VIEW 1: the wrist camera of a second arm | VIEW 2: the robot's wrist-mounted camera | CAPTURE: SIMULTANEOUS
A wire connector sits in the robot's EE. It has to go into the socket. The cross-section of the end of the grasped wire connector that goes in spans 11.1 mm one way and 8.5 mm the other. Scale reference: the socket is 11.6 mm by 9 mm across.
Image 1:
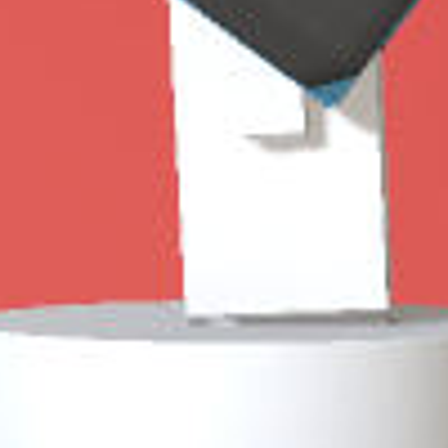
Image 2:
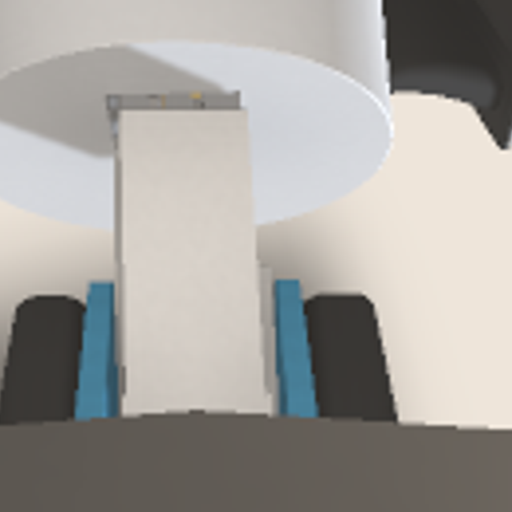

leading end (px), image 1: (293, 310)
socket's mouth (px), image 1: (293, 318)
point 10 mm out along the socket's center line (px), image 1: (293, 143)
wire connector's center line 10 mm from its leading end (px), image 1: (284, 134)
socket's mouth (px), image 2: (176, 131)
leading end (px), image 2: (177, 138)
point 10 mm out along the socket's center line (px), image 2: (177, 266)
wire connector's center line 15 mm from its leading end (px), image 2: (185, 350)
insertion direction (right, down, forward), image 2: [0.00, -0.87, 0.50]
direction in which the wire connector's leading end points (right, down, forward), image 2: [-0.03, -0.89, 0.45]
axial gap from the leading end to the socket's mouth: 1 mm
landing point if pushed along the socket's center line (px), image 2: (177, 131)
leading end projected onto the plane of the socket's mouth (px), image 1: (293, 319)
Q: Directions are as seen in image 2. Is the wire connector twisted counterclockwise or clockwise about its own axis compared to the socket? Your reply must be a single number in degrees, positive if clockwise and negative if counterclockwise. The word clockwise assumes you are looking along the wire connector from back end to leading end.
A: 7
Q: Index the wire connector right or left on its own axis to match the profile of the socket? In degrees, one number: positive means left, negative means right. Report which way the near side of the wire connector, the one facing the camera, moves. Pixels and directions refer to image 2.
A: 7
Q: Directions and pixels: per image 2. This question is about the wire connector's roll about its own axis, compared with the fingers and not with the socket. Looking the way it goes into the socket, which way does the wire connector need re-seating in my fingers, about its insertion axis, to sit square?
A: Counterclockwise
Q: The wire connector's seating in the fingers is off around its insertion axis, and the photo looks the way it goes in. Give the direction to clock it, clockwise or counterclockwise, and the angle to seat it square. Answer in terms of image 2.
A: counterclockwise, 5°
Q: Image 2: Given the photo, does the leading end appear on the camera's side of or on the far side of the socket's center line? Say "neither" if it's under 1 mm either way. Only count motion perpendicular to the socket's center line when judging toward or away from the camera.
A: neither
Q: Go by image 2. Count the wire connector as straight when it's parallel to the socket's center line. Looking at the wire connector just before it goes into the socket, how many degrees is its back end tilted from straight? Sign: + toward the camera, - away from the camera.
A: -3°
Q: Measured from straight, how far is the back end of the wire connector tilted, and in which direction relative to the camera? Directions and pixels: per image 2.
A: 3°, away from the camera
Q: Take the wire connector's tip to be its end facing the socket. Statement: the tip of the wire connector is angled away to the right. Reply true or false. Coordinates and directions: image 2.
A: false
